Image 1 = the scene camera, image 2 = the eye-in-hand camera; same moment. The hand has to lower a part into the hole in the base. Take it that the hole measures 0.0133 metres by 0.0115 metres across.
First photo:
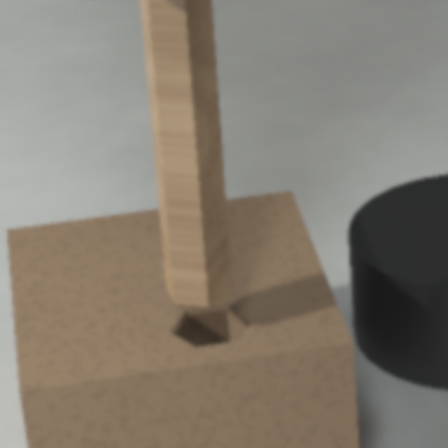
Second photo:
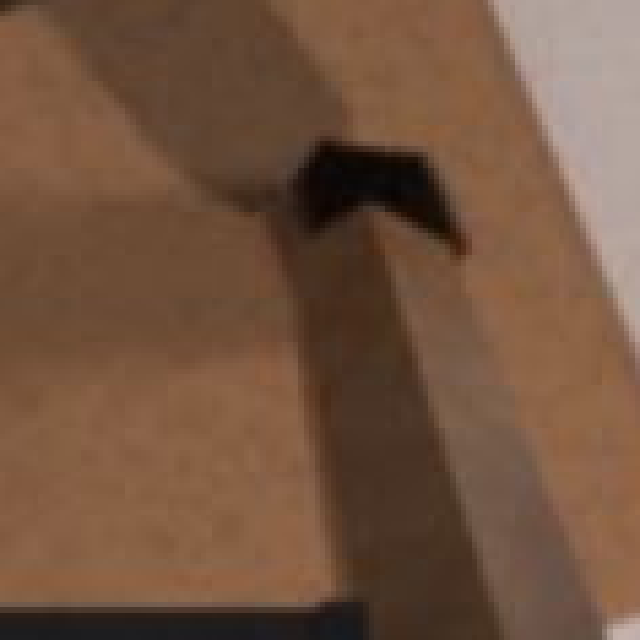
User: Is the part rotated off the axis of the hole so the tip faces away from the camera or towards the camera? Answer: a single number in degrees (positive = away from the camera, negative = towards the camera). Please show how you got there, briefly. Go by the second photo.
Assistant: If it were straight, the part would be seen about 19° from end-on
It's seen about 17° from end-on
Its rear end leans 19 - 17 = 2° towards the camera, so its tip points away from the camera
So: 2
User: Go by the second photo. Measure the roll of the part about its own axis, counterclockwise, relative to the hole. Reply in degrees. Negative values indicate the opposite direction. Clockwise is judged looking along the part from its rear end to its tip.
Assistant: -22
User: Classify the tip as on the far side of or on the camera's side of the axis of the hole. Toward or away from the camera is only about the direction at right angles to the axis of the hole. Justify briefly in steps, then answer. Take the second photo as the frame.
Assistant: The second photo: tip at (370, 291), hole at (362, 234)
The first photo: tip at (199, 290), hole at (212, 325)
Let g be the gap along the axis, d the offset away from the second photo's camera, and s the offset to the right in the second photo
s ≈ 0.6 mm
In the second photo it looks 3.5 mm out along the axis: 0.3 g + 0.95 d - 0.01 s = 3.5
In the first photo it looks 6.1 mm out along the axis: 0.86 g + 0.18 d - 0.47 s = 6.1
Solving: g = 7.1 mm, d = 1.4 mm
So: Far side
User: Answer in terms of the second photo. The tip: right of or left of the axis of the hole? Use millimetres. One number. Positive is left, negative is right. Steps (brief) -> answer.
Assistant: Tip at (370, 291), hole at (362, 234)
Gap along the axis ≈ 7.1 mm
Pushed straight in, it lands at (371, 256)
Its miss has a component of 9.9 px right
Scale that way ≈ 15.39 px/mm
Offset = 9.9 / 15.39 = 0.6 mm
So: -0.6
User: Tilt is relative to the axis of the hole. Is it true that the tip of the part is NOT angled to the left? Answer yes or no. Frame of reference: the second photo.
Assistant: no
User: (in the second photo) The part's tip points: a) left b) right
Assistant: a
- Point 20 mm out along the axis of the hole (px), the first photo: (202, 220)
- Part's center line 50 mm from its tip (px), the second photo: (456, 601)
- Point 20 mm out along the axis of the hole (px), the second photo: (358, 338)
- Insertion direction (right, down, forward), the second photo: [-0.05, -0.42, 0.91]
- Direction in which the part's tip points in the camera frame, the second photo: [-0.13, -0.37, 0.92]
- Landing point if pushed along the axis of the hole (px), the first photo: (202, 326)
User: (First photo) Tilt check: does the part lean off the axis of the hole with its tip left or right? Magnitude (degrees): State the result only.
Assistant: Left, 1°
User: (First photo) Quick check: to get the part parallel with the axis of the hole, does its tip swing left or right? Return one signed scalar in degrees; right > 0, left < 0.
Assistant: 1
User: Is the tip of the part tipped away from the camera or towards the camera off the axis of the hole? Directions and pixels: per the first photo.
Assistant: Away
